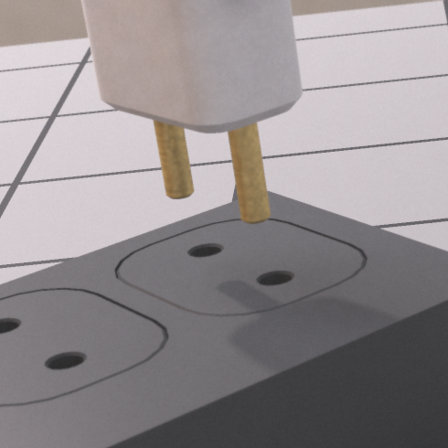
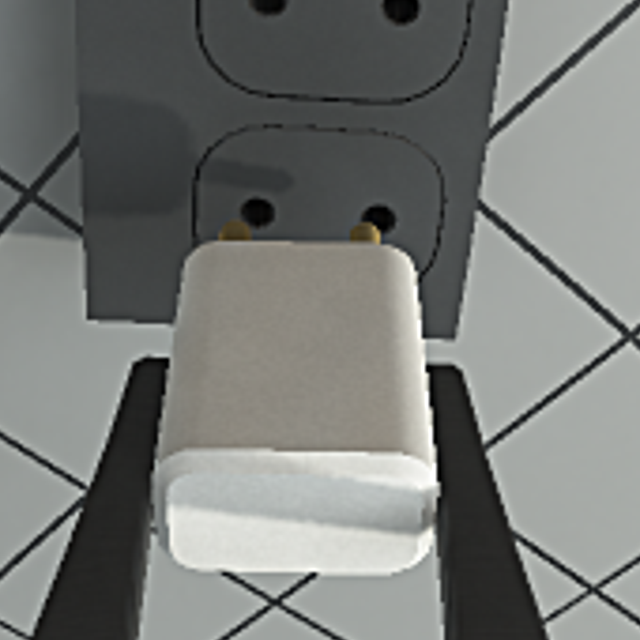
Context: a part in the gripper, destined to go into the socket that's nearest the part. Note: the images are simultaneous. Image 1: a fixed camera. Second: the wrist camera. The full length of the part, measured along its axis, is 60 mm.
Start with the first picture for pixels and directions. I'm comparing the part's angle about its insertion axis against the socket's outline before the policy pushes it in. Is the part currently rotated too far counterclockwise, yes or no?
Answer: Yes.

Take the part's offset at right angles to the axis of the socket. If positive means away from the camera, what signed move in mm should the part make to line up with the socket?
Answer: +5 mm

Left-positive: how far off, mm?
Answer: 2 mm

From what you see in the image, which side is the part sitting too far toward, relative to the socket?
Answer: The left
